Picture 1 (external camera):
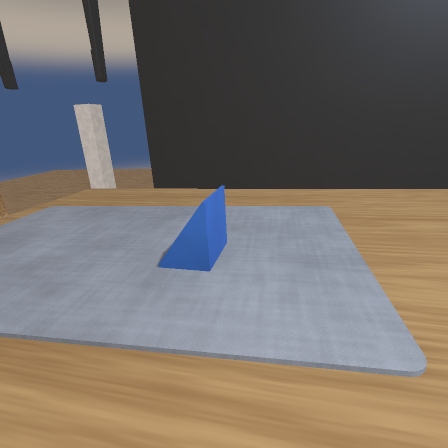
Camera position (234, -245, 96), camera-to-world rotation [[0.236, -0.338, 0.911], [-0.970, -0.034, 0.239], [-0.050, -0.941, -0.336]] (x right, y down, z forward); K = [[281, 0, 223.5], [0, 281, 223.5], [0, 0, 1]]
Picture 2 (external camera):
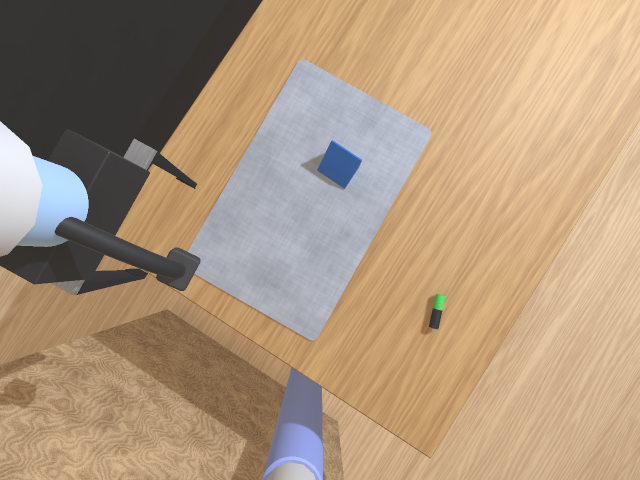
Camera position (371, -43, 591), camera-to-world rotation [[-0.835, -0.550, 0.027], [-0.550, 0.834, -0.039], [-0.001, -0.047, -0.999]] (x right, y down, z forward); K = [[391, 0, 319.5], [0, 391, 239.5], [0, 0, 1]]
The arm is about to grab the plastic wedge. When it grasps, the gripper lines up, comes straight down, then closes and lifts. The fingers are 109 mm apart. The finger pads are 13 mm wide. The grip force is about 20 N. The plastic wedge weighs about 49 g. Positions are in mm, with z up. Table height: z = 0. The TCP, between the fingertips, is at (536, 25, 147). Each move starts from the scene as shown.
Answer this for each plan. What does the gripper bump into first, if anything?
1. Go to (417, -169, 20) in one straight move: The plastic wedge
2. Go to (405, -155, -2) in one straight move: The plastic wedge
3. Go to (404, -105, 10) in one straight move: The plastic wedge
